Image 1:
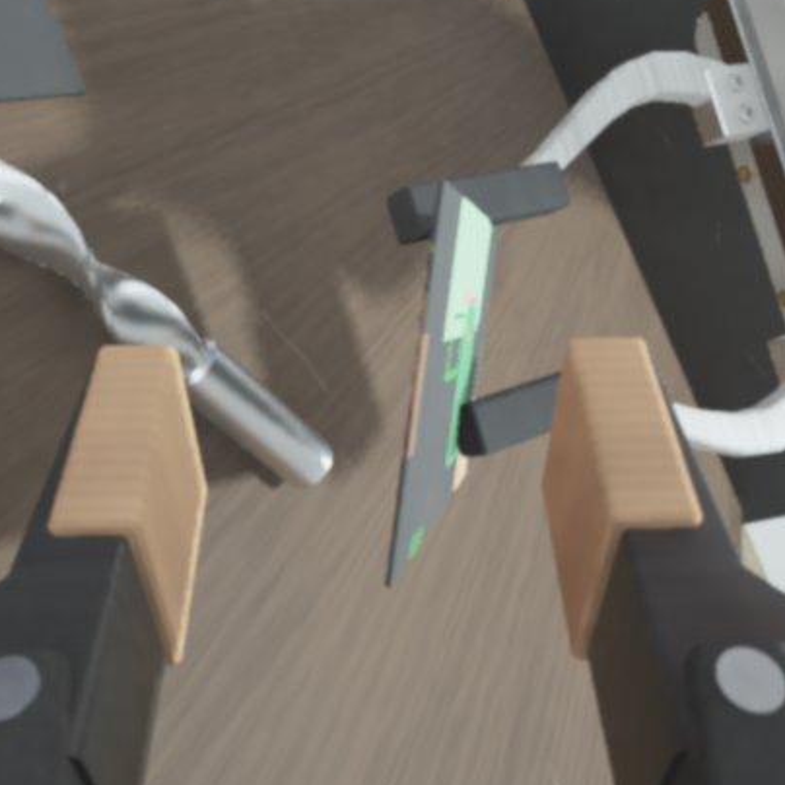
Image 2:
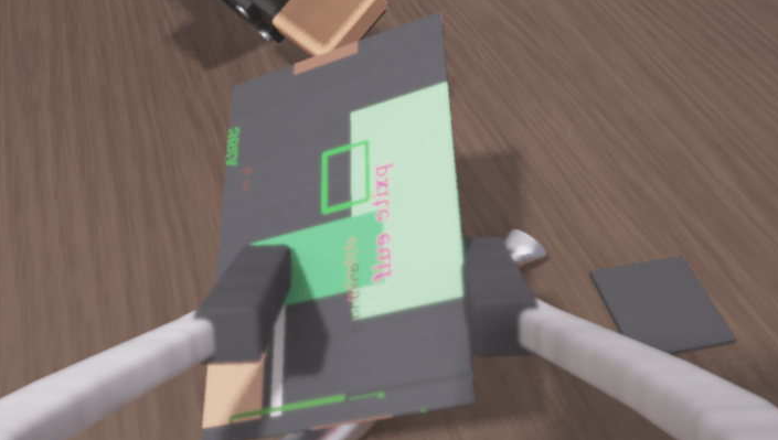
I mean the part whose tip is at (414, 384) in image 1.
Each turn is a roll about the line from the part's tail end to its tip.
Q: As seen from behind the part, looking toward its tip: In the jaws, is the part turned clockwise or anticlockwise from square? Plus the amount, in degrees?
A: anticlockwise, 24°
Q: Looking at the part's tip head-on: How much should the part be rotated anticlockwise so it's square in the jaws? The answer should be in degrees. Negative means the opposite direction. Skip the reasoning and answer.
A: +24
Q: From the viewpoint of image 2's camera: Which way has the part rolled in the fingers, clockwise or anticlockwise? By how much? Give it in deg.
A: anticlockwise, 24°
